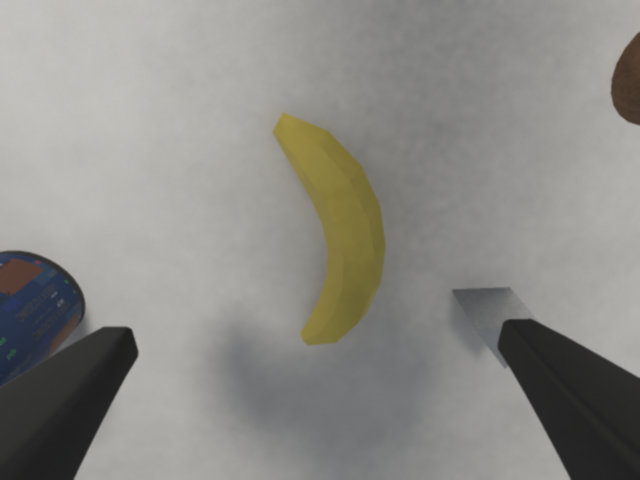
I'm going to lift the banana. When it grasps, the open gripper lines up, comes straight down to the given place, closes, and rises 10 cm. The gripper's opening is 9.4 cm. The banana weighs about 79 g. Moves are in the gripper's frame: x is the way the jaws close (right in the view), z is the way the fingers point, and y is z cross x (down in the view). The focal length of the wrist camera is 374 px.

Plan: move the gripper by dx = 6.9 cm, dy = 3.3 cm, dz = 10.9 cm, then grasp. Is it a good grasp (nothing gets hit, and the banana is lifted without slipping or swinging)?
No.

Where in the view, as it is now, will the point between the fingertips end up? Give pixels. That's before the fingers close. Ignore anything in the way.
(440, 249)

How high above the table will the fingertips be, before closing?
1.7 cm

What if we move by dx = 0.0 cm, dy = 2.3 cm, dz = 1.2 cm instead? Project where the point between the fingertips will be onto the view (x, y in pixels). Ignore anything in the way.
(319, 369)

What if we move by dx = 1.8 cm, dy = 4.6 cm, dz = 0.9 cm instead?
(373, 425)

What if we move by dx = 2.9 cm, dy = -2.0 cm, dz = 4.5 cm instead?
(399, 199)

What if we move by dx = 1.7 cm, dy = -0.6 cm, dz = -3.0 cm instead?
(417, 424)
